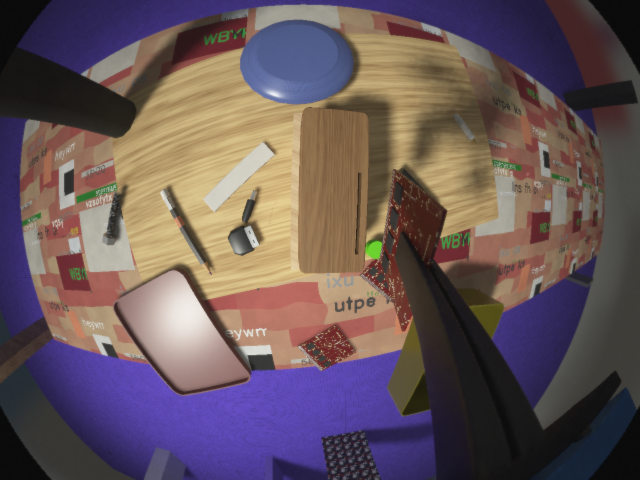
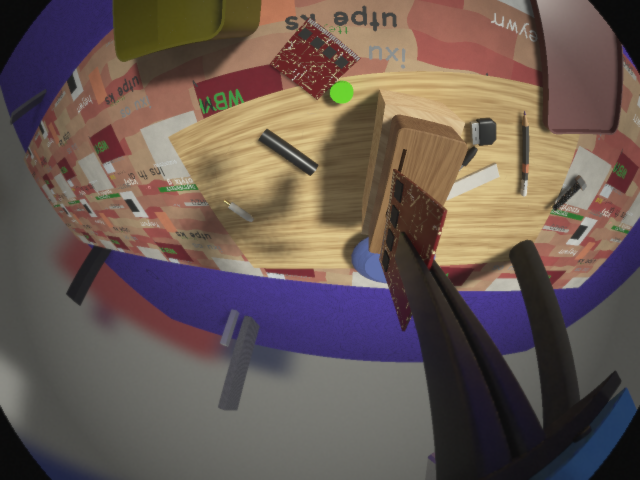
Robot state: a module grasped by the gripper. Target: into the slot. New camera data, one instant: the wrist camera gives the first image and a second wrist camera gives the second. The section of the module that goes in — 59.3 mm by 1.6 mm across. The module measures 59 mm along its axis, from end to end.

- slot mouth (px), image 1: (358, 213)
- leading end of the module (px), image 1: (387, 218)
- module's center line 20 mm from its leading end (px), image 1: (396, 234)
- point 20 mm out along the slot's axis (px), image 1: (367, 216)
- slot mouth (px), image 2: (395, 187)
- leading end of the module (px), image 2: (387, 218)
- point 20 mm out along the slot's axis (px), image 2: (398, 205)
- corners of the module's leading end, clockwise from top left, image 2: (392, 170), (395, 170), (381, 258), (379, 258)
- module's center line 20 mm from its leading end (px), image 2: (396, 234)
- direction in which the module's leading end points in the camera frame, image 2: [0.02, -0.50, 0.87]
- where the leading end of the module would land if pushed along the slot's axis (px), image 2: (384, 185)
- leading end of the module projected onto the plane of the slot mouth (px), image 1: (368, 214)
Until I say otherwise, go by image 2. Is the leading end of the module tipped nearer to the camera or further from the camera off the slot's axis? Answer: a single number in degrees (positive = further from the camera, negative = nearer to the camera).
+17
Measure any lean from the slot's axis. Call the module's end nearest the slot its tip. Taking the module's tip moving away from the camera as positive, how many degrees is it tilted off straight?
17°
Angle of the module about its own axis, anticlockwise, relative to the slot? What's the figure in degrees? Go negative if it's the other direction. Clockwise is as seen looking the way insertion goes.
+1
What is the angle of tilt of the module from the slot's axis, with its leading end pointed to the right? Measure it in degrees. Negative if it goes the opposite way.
-13
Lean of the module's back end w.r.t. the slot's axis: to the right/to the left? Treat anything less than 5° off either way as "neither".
right
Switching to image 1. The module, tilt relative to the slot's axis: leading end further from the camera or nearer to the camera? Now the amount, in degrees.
further, 4°
